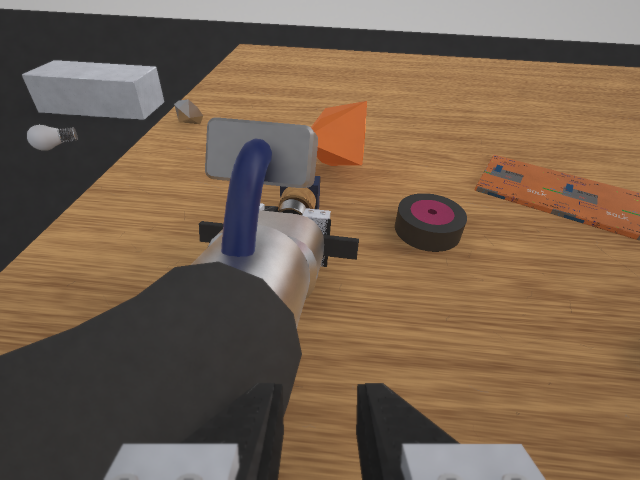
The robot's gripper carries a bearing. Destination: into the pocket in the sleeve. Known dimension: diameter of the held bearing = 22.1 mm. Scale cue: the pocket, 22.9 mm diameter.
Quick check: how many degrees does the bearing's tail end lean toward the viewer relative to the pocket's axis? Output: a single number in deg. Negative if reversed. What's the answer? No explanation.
0
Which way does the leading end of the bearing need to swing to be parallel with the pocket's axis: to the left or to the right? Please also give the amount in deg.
0°
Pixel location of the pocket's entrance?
(295, 209)
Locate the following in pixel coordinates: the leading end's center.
(293, 211)
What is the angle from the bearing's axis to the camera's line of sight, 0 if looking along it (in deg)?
37
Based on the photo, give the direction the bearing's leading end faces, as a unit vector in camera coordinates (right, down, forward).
[0.13, -0.63, 0.76]
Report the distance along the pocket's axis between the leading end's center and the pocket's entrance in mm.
3.4 mm
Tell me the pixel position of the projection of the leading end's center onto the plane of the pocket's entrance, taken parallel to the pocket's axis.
(294, 208)
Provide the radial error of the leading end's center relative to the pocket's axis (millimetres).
1.3
